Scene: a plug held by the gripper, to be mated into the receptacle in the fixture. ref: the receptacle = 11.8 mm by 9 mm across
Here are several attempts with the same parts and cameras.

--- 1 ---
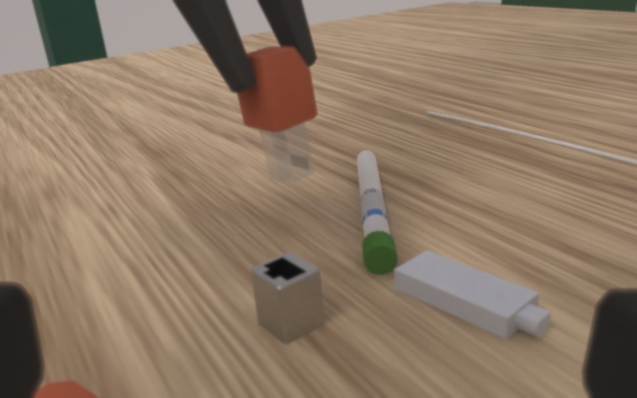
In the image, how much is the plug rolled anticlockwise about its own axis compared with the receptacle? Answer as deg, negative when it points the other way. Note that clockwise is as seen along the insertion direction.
2
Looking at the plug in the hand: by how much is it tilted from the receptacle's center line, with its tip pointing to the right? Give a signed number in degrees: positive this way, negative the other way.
5
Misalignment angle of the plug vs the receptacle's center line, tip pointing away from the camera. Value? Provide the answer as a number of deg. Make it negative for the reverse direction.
0
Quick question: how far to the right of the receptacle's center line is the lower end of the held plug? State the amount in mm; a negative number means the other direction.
5
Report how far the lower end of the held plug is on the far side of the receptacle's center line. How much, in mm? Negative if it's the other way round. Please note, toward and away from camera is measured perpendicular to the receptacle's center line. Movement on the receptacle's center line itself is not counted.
6
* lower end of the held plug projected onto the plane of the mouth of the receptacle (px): [300, 256]
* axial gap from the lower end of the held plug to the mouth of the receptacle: 25 mm

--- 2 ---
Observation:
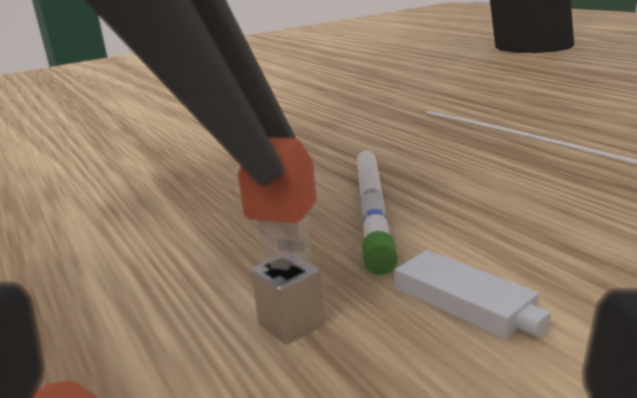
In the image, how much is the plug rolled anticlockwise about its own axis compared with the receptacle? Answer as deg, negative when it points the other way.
32
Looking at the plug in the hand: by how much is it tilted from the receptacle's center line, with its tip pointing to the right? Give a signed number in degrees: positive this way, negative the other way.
1
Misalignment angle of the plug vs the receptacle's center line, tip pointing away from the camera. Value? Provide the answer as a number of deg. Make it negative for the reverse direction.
2
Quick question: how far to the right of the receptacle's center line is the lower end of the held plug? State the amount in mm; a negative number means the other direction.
1
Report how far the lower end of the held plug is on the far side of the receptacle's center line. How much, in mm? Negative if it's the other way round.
-2
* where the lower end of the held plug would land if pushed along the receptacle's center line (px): [288, 271]
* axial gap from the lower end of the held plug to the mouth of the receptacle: 4 mm

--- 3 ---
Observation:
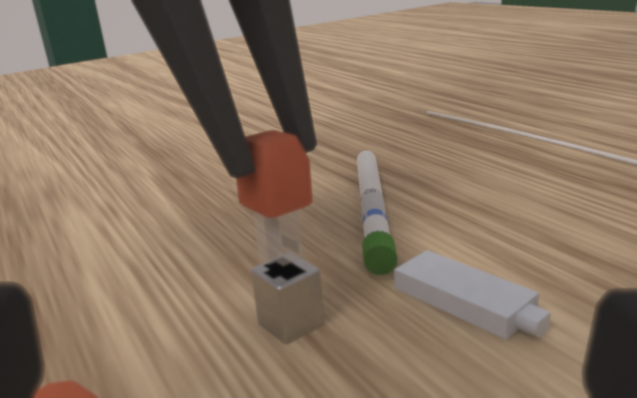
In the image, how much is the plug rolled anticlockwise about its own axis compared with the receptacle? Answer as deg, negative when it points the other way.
0
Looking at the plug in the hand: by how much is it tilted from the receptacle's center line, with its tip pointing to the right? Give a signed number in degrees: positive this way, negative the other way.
-1
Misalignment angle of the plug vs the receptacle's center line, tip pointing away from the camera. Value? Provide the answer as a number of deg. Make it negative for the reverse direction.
-2
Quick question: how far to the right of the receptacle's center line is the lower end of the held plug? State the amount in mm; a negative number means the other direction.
-1
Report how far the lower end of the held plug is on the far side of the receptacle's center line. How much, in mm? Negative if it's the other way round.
-2
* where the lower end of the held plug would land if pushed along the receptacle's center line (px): [282, 272]
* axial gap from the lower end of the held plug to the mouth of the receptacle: 6 mm

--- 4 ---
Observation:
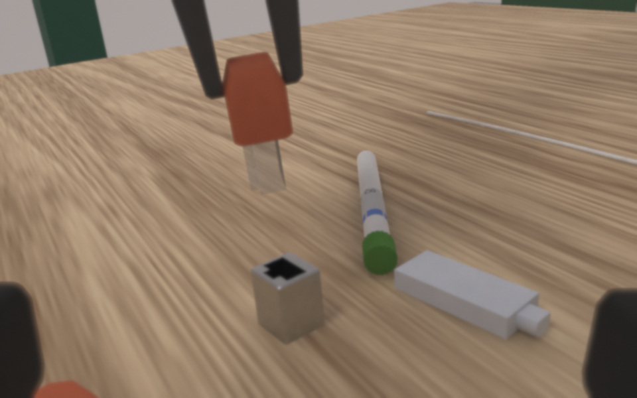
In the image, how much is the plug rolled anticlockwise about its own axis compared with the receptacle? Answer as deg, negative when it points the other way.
-28
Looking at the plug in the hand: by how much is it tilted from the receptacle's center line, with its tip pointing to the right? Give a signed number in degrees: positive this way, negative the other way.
3
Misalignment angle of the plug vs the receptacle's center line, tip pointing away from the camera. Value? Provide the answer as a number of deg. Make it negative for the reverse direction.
6
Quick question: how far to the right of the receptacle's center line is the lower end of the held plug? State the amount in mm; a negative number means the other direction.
-1
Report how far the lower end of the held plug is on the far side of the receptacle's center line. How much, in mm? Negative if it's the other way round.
2
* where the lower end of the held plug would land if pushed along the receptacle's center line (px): [280, 264]
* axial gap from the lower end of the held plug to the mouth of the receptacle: 25 mm

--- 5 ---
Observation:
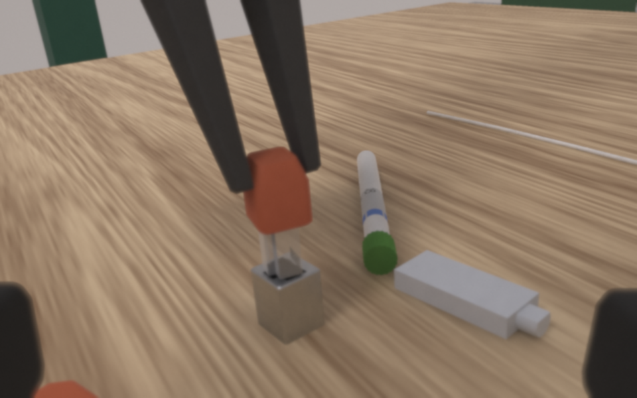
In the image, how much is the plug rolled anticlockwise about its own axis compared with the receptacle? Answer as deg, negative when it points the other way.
-16
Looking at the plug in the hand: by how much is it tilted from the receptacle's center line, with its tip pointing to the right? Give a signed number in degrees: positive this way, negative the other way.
0
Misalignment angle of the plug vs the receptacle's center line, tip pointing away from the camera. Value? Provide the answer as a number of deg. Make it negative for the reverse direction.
0
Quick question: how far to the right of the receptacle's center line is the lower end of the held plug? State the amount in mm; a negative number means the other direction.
0
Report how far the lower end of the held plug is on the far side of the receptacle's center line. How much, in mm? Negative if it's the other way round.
0
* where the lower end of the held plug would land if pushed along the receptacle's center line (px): [284, 268]
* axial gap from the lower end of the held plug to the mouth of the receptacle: 0 mm

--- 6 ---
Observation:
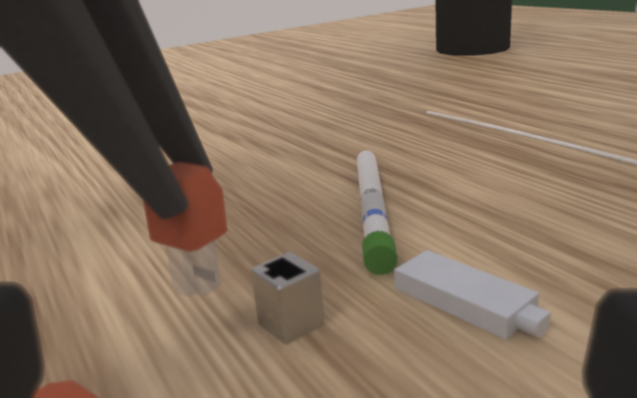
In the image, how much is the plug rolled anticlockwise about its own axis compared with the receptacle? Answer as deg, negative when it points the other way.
20
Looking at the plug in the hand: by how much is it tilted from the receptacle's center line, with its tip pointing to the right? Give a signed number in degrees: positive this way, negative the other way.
-2
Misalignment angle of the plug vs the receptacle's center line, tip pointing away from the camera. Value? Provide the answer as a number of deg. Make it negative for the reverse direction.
-1
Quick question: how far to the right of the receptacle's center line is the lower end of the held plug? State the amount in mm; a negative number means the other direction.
-24
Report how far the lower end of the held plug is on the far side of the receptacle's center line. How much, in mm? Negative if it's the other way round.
-2
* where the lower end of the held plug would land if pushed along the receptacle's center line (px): [197, 287]
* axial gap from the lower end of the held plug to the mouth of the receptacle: 0 mm

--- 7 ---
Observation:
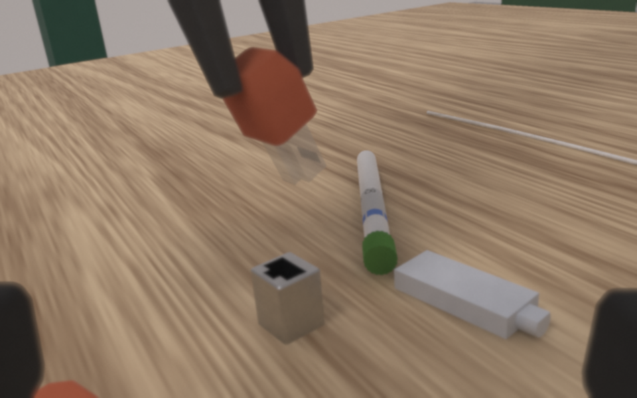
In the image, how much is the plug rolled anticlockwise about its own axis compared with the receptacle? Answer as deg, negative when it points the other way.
3
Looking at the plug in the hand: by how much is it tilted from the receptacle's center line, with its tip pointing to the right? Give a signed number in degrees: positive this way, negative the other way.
19
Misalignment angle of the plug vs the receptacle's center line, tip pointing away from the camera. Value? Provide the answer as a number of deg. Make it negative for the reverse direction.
15
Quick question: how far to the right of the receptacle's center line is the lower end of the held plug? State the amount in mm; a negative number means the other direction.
8
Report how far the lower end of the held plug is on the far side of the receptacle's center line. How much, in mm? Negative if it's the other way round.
0
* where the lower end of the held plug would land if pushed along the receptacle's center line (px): [312, 265]
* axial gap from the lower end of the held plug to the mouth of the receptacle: 29 mm

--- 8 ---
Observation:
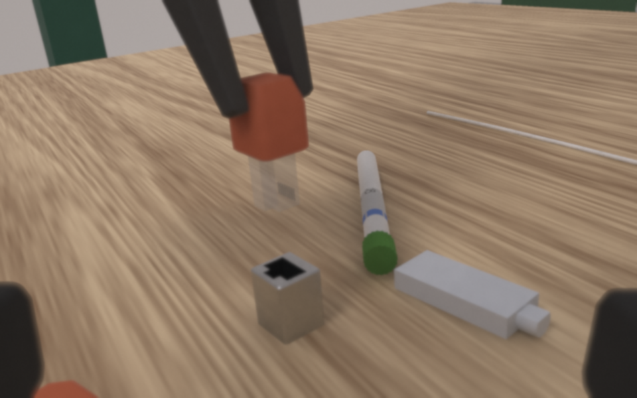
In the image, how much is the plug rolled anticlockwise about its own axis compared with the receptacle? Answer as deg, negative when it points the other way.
0
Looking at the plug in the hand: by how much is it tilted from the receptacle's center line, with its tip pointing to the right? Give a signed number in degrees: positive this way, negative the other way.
0
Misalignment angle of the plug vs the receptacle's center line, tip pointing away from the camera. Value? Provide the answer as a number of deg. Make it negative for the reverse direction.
0
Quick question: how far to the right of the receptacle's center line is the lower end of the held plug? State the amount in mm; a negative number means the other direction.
0
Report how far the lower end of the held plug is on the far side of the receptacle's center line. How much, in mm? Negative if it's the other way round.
0
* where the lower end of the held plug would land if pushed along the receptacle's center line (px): [284, 268]
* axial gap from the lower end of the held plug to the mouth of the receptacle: 20 mm
